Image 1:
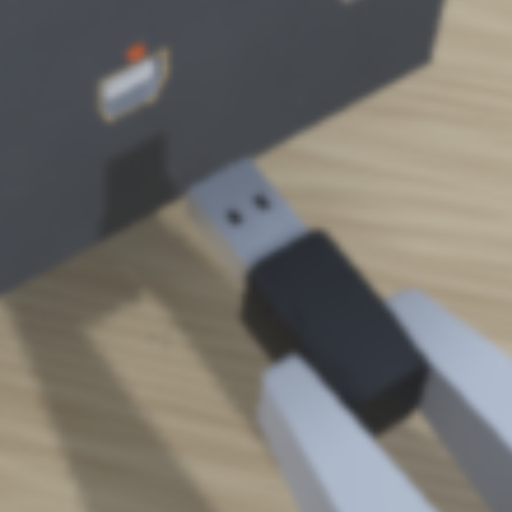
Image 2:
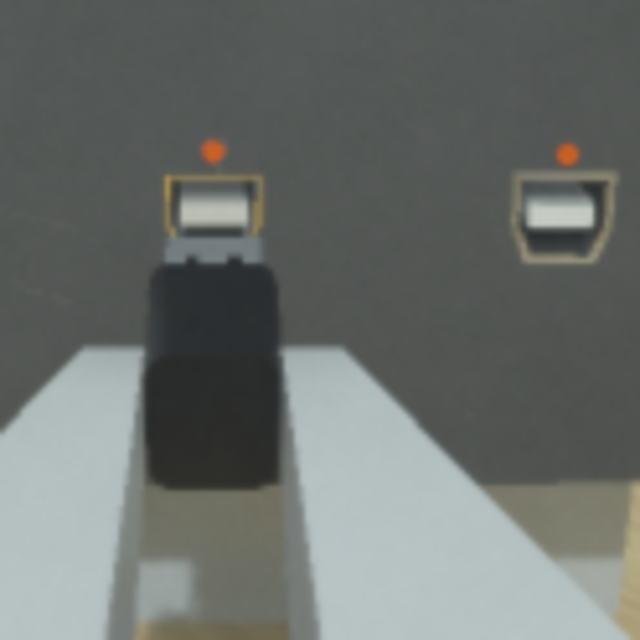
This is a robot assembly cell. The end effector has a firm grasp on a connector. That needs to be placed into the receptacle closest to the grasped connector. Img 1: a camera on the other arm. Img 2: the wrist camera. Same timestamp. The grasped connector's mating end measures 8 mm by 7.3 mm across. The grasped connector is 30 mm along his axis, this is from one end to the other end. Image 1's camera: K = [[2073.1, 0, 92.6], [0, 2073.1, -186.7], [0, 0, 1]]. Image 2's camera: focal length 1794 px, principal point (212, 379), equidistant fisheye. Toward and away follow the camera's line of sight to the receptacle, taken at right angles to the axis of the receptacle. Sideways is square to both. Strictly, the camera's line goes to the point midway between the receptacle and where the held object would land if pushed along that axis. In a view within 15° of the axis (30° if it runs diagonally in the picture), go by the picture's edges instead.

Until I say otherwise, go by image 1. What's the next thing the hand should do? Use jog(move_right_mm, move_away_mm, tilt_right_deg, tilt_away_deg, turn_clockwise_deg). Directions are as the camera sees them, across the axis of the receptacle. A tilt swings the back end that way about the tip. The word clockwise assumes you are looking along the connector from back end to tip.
jog(0.0, 0.0, 0, 0, 0)
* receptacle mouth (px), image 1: (132, 87)
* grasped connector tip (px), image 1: (214, 190)
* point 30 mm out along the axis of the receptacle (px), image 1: (291, 286)
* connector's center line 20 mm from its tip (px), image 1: (326, 331)
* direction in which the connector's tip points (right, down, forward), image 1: [-0.54, -0.61, 0.58]
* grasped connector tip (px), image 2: (213, 275)
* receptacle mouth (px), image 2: (213, 216)
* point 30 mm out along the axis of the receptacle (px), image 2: (213, 336)
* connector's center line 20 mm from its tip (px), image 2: (213, 367)
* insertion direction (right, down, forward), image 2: [0.00, -0.41, 0.91]
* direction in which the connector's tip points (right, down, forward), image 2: [0.00, -0.41, 0.91]
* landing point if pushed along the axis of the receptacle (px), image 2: (213, 216)
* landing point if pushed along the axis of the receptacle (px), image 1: (132, 87)
